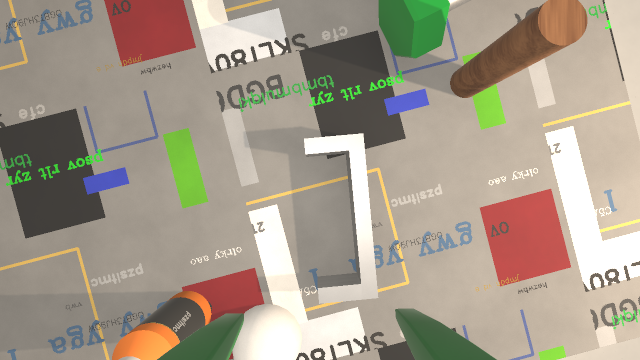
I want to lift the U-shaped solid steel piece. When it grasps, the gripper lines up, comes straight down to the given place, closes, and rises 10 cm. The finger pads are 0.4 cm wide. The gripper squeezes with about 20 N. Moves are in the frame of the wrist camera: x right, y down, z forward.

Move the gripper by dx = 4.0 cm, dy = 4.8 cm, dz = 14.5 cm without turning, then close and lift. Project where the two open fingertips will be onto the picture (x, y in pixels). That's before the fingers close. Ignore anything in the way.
[325, 291] and [394, 289]

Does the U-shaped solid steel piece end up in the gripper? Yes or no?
No

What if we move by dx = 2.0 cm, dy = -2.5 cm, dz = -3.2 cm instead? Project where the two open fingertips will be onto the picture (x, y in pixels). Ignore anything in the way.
[275, 290] and [480, 285]

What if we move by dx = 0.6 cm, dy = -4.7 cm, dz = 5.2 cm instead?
[275, 204] and [382, 201]
